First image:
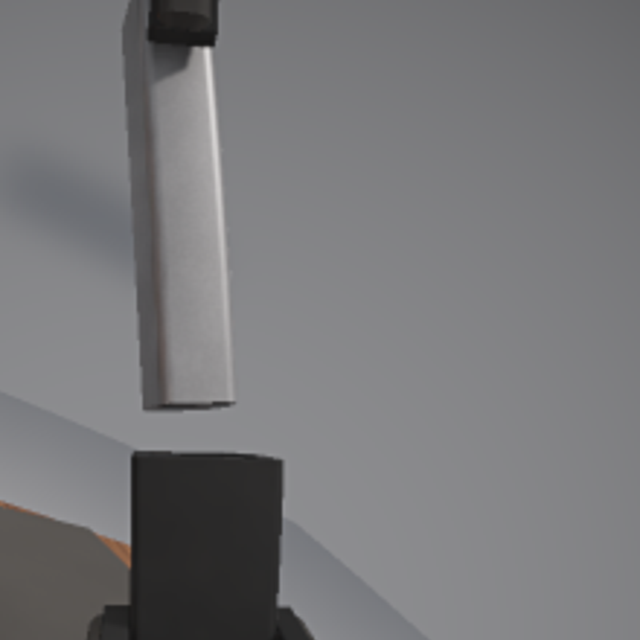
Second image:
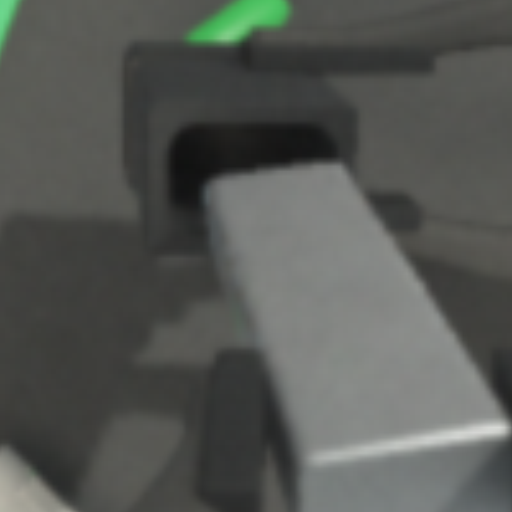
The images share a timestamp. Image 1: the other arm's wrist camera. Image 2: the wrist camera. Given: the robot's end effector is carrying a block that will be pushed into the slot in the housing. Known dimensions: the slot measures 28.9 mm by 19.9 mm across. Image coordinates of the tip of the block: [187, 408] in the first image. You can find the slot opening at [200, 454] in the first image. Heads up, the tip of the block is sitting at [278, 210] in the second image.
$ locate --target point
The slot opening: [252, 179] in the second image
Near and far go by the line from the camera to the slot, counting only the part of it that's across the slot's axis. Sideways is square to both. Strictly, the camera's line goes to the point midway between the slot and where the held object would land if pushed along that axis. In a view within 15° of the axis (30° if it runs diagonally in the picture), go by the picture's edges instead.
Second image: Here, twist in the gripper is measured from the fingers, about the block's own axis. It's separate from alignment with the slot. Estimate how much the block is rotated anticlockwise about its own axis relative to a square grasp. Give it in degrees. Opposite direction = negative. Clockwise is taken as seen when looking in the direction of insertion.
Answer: 5
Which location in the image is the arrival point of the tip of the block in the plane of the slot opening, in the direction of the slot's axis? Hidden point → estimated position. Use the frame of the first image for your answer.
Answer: [186, 454]
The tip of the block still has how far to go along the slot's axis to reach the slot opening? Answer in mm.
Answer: 8.8 mm
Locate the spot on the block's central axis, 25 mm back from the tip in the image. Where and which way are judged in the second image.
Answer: [304, 266]
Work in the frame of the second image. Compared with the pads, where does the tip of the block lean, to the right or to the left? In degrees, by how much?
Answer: 8° left
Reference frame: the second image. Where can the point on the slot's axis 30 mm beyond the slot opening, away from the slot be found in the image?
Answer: [279, 230]
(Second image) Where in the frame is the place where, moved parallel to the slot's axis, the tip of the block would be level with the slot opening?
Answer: [270, 196]
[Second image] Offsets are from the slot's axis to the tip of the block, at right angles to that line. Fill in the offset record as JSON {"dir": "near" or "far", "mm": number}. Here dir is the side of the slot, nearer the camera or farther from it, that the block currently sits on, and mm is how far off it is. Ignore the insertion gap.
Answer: {"dir": "far", "mm": 4.1}
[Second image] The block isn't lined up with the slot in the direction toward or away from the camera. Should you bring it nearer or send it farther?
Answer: Nearer
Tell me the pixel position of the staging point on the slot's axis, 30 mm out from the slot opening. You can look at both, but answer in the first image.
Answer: [202, 303]
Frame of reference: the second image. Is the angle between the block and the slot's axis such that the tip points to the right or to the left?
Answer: Right
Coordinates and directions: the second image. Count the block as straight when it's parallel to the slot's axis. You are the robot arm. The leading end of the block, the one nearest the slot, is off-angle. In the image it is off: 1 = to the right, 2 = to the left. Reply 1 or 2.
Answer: 1
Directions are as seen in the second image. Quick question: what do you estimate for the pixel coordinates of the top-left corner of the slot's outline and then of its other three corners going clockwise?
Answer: [167, 121], [339, 123], [332, 235], [165, 236]
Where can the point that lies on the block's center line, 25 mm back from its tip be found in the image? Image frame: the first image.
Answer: [180, 281]
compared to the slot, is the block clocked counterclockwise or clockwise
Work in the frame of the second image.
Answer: counterclockwise
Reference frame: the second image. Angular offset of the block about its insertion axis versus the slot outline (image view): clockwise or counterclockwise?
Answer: counterclockwise
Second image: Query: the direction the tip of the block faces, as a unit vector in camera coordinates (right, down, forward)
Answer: [-0.13, -0.47, 0.87]
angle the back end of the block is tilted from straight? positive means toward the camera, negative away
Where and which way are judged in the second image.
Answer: -3°
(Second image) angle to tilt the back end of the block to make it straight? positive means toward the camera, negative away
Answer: +3°
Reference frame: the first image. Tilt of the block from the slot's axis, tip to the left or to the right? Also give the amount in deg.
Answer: 3° right
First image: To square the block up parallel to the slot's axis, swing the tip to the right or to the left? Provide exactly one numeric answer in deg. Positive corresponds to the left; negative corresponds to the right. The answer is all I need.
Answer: 3
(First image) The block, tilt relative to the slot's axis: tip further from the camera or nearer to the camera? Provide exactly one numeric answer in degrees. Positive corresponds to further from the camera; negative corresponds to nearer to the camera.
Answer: 0
